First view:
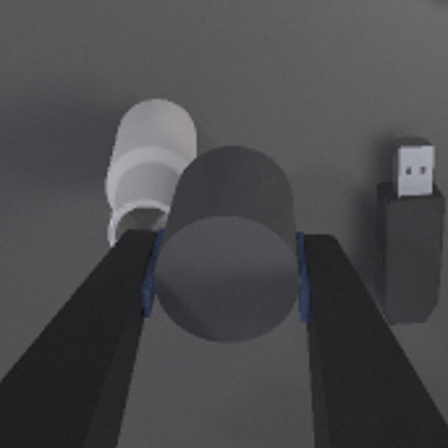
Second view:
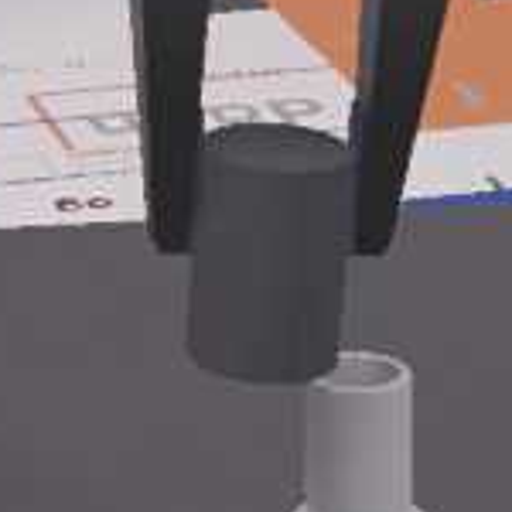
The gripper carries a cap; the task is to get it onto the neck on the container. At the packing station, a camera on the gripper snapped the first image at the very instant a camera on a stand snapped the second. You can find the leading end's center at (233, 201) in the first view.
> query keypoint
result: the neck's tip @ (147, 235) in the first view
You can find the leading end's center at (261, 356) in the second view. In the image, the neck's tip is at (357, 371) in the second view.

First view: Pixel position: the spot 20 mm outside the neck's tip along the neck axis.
(141, 292)

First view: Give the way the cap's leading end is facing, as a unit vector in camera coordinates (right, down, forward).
[0.03, -0.27, 0.96]

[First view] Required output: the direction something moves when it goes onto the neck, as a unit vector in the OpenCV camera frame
[-0.06, -0.28, 0.96]

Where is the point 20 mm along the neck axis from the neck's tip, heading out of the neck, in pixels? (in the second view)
(355, 222)

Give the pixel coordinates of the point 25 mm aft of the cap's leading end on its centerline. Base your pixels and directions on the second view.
(275, 166)

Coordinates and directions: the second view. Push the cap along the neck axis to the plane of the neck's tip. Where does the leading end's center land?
(262, 407)

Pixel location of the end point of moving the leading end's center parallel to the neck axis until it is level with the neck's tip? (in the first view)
(231, 185)

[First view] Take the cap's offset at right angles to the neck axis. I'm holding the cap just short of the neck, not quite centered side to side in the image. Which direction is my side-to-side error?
Rightward.

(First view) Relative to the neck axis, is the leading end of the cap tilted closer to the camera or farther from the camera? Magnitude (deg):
farther, 1 degree

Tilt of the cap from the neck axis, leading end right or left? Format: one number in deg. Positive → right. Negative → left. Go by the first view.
5

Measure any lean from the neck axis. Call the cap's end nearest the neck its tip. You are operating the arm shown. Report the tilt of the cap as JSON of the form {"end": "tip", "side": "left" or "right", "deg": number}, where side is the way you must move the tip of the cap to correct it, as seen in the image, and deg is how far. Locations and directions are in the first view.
{"end": "tip", "side": "left", "deg": 5}

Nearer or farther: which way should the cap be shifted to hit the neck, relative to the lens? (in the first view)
Farther

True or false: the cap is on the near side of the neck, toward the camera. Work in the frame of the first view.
True

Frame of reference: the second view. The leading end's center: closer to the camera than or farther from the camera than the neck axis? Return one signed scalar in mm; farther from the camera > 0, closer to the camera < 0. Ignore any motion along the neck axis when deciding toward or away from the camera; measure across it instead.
-12

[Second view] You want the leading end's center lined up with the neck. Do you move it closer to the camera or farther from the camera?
farther
